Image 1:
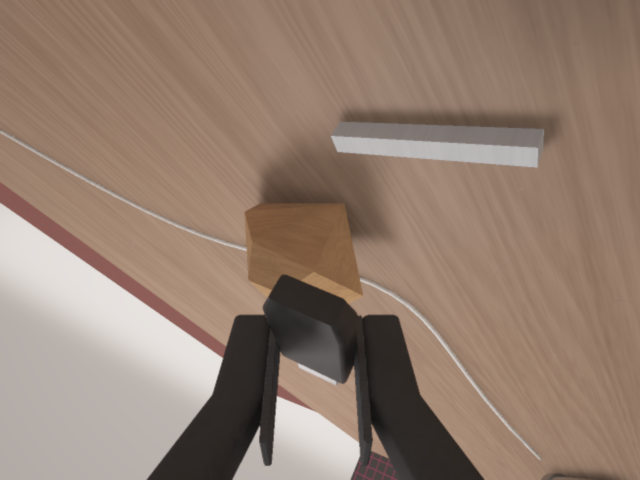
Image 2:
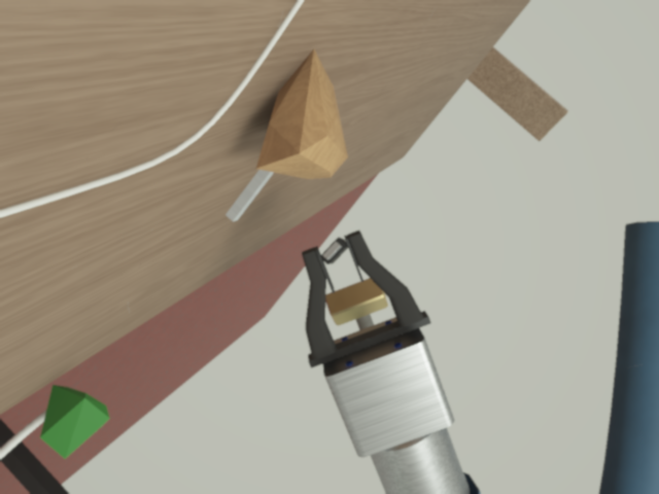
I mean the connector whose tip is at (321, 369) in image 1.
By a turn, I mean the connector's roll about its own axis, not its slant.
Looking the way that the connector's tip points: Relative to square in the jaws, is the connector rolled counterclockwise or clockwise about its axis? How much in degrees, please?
clockwise, 26.0°
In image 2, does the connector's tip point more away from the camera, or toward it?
toward
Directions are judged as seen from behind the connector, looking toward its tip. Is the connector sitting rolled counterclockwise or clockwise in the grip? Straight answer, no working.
clockwise
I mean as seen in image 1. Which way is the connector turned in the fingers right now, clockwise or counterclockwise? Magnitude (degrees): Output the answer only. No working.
clockwise, 26.0°
